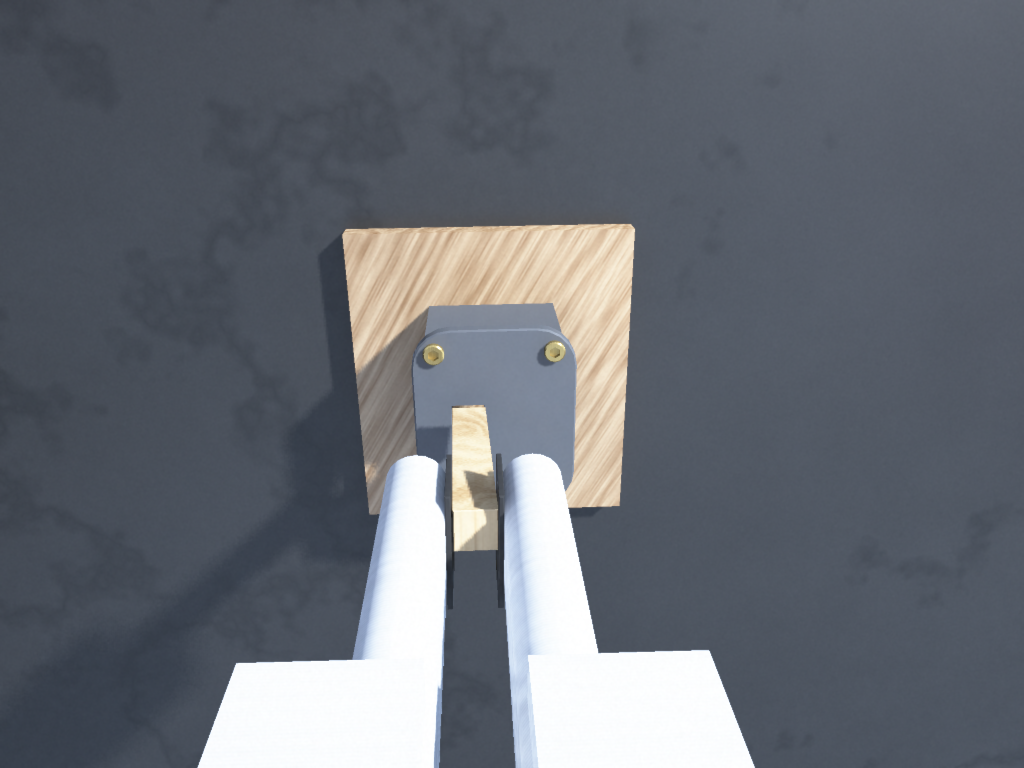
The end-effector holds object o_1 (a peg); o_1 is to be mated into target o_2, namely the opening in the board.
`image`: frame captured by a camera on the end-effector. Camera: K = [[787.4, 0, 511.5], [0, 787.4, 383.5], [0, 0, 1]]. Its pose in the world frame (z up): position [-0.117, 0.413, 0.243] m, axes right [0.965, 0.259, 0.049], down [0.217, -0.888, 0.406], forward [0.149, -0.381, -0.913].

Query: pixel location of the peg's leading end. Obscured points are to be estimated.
(469, 422)
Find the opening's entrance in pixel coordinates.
(468, 420)
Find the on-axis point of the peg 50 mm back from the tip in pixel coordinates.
(475, 518)
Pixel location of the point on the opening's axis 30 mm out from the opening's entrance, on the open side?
(467, 484)
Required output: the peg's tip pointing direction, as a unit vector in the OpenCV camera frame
[-0.07, -0.29, 0.96]
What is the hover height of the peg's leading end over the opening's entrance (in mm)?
6.9 mm
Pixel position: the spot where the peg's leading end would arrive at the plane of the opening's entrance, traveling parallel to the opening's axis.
(469, 410)
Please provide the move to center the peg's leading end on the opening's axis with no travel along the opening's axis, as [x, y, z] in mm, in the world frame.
[0.4, -2.7, 0.0]
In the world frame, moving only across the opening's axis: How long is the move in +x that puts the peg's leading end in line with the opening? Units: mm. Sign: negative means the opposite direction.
0.4
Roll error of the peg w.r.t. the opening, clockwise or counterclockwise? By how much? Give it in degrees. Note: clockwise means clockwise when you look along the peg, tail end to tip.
Clockwise, 1 degree
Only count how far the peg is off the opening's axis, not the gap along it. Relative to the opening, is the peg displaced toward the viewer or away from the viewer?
Toward the viewer
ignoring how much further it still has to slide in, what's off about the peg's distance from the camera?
it's too close
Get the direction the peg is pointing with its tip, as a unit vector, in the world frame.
[0.01, -0.13, -0.99]
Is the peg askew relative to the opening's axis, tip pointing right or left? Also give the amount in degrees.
Left, 1 degree
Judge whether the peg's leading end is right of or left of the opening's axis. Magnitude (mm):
Right, 0.2 mm
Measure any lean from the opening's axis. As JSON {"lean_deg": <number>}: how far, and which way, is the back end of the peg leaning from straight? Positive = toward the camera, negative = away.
{"lean_deg": 7}
